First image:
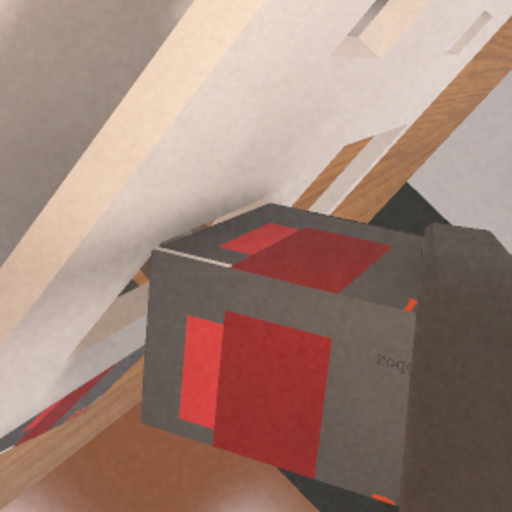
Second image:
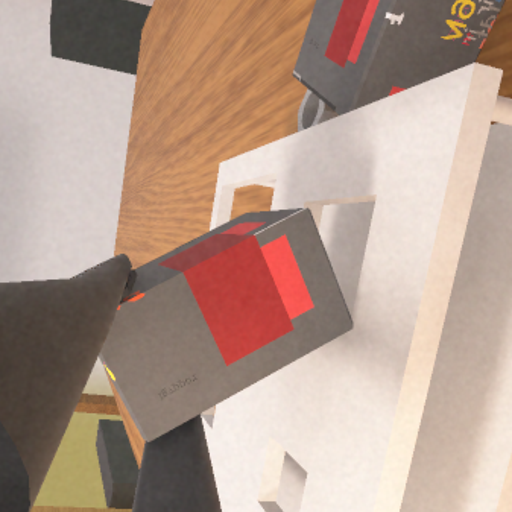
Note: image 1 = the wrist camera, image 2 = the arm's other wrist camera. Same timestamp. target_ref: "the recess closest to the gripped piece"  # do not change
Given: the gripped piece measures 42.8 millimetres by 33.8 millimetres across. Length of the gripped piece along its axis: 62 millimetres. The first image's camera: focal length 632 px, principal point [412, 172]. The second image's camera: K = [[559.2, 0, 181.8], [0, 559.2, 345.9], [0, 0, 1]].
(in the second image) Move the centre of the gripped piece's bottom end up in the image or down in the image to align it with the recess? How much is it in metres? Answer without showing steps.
up, 0.0027 m
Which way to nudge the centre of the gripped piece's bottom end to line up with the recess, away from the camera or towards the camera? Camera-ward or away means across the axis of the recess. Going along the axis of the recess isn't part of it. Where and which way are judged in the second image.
away
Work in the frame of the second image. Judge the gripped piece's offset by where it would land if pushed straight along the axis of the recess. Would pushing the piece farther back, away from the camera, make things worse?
No
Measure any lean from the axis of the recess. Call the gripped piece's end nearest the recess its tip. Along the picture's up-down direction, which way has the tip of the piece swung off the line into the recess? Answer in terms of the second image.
Upward
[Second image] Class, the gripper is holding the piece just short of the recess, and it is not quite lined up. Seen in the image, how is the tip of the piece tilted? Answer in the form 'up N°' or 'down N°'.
up 34°
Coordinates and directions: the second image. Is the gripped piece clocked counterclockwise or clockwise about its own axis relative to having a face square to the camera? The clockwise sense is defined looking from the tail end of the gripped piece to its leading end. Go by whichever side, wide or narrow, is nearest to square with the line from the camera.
clockwise
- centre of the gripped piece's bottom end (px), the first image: [210, 297]
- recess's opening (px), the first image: [180, 269]
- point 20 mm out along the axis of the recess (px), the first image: [244, 333]
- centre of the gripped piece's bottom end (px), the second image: [297, 263]
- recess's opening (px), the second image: [324, 258]
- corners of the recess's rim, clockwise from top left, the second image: [304, 201], [376, 194], [349, 328], [285, 305]
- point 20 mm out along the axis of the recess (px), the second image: [261, 248]
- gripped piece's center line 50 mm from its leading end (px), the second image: [144, 344]
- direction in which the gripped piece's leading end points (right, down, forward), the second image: [0.87, -0.47, 0.13]
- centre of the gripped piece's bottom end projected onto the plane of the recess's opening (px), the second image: [327, 268]
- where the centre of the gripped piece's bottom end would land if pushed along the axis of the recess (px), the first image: [178, 265]
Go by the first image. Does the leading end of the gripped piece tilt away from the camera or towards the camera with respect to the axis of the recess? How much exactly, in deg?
away, 23°
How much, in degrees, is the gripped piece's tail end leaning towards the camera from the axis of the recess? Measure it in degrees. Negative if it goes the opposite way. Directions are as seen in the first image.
+23
